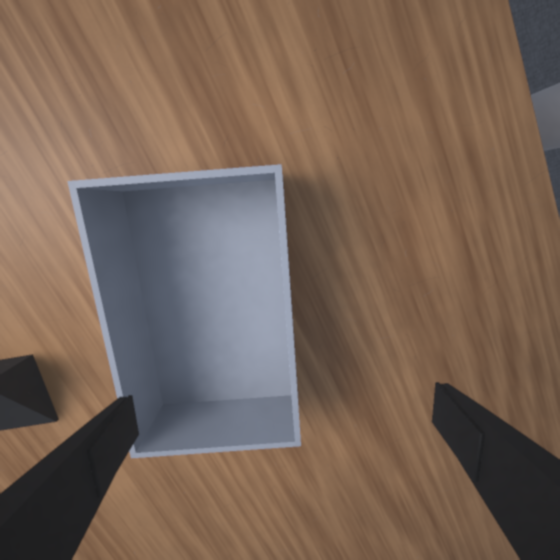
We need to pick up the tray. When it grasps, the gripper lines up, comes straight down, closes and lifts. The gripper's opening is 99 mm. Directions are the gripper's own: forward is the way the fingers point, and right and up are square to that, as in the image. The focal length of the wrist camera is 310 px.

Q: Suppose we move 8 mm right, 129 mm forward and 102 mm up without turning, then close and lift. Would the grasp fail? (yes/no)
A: yes

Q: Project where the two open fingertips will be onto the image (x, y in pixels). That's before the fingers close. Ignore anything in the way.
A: (211, 149) and (361, 143)

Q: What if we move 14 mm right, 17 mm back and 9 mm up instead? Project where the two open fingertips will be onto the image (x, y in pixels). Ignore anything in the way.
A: (153, 424) and (514, 409)

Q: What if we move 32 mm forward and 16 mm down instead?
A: (172, 398) and (395, 389)

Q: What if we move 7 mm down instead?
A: (139, 432) and (431, 420)

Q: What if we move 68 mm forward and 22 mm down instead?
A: (195, 367) and (370, 360)
